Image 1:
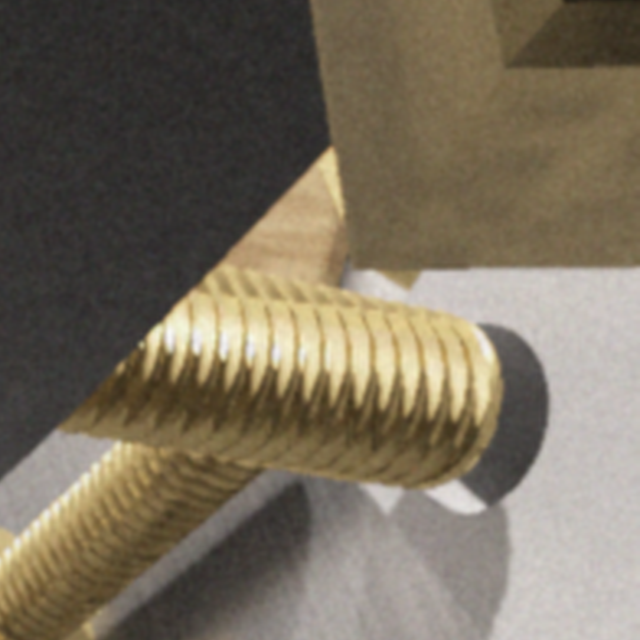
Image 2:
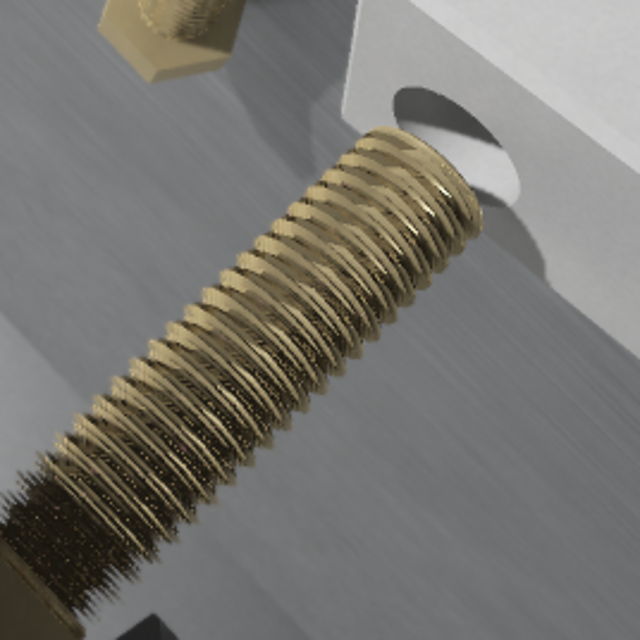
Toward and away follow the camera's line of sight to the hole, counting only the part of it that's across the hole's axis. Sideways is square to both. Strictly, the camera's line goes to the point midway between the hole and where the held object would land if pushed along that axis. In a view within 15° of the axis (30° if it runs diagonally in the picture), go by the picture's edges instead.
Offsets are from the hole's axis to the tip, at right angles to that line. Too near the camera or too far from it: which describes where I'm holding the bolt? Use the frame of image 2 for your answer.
Too near the camera.
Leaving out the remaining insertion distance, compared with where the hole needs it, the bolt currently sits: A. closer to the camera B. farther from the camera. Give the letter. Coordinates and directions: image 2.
A
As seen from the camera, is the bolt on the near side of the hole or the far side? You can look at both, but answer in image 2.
near
